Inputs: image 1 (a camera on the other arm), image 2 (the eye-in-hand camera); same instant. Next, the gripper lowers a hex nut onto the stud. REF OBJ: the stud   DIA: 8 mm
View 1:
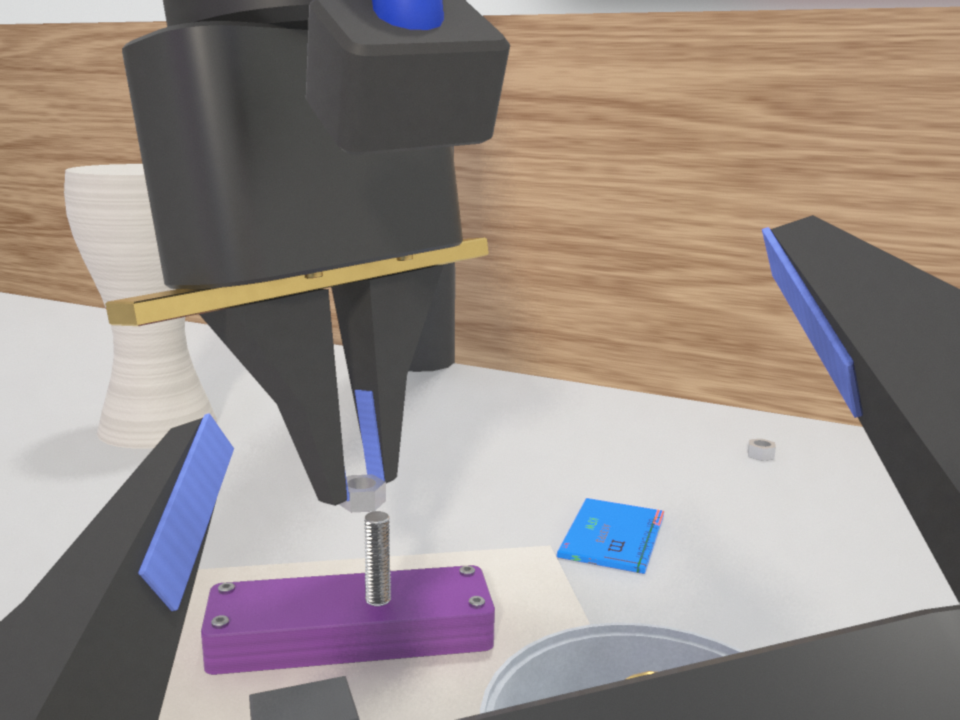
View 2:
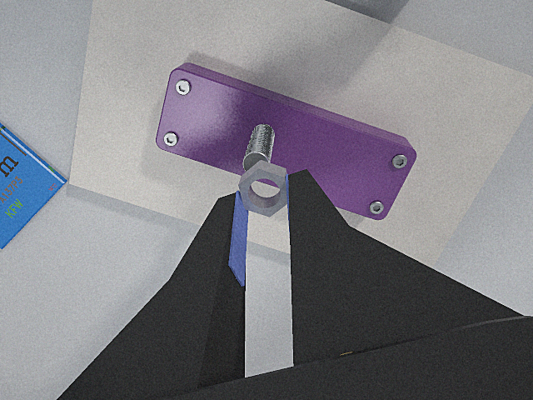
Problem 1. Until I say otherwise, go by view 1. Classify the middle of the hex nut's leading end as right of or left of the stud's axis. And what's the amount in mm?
left, 5 mm

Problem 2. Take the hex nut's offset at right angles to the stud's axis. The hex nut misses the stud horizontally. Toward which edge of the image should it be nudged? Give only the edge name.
right

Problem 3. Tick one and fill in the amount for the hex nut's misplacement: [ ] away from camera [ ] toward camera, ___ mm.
Away from camera, 3 mm

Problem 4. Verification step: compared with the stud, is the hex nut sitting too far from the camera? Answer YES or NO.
YES
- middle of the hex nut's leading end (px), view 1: (361, 503)
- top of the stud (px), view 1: (376, 516)
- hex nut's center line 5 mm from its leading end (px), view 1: (361, 488)
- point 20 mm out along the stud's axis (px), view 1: (375, 456)
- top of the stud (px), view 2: (256, 164)
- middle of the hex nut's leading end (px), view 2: (266, 183)
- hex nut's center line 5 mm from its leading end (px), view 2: (264, 190)
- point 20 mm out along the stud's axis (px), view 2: (248, 194)
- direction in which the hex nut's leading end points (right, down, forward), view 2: [0.08, -0.44, 0.89]
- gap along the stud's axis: 3 mm
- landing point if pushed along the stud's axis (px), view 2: (266, 179)
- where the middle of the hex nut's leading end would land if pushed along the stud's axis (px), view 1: (362, 512)
